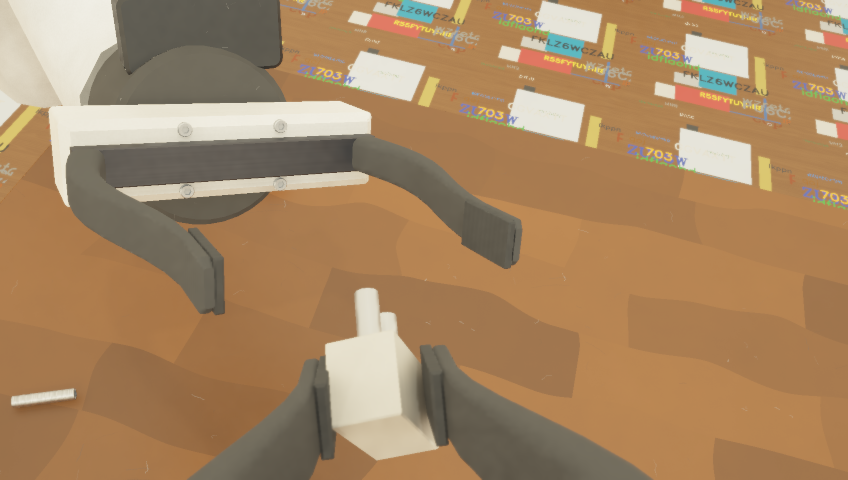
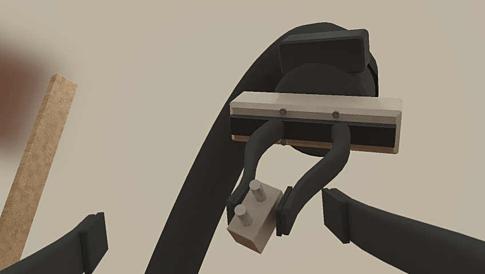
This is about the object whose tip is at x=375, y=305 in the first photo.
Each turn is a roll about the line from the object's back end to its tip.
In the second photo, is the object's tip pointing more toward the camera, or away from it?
Toward

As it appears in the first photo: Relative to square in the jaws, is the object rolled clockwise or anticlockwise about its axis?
Anticlockwise

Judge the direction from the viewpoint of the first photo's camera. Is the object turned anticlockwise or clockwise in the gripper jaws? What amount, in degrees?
Anticlockwise, 16°

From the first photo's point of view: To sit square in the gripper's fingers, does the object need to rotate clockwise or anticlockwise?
Clockwise
